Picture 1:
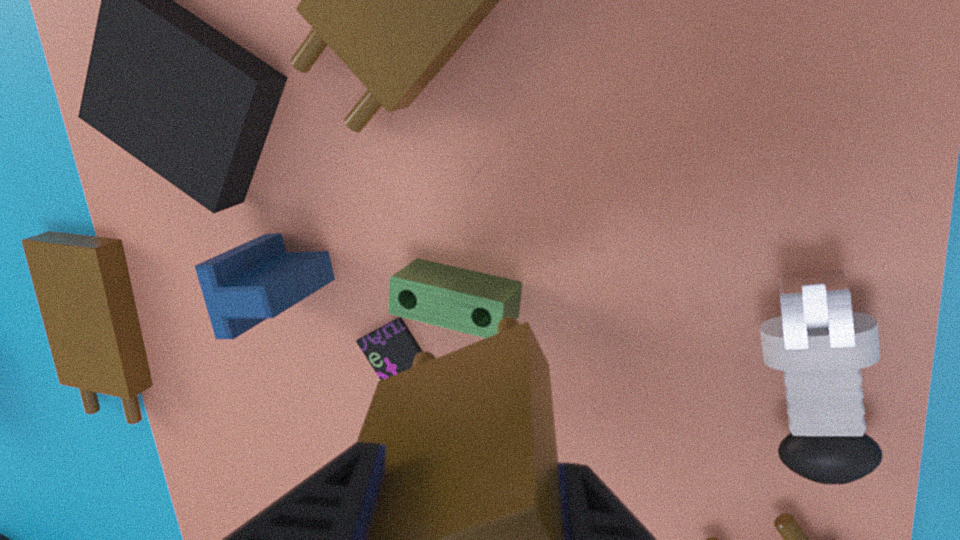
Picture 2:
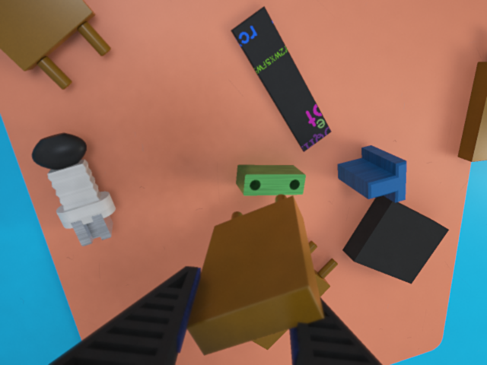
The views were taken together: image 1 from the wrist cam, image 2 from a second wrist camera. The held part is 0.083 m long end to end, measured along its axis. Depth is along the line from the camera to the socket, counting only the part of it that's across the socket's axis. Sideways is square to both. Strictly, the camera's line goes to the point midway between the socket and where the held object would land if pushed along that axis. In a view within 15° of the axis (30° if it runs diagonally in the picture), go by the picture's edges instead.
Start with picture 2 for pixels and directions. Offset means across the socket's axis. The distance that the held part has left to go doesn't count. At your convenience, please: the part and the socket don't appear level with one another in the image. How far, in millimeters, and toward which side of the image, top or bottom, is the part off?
Toward the bottom, 1.8 mm
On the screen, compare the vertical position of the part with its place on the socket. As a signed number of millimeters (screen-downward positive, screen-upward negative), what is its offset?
+1.8 mm
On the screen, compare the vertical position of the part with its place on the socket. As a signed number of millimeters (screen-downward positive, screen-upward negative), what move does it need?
-1.8 mm
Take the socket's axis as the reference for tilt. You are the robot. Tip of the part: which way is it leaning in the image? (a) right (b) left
a
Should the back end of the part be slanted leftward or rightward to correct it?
It should be slanted rightward.
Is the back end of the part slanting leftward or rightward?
It slants leftward.
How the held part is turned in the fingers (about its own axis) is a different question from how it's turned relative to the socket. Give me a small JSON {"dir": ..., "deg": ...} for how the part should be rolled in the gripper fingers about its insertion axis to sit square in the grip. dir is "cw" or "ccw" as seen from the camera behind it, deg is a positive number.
{"dir": "cw", "deg": 30}
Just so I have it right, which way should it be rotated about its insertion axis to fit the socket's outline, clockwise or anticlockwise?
Clockwise
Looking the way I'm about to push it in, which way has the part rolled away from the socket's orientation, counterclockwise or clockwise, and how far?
Counterclockwise, 30°.
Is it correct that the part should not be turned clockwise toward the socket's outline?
No
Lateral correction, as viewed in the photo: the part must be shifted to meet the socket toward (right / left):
Right
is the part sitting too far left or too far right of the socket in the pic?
too far left
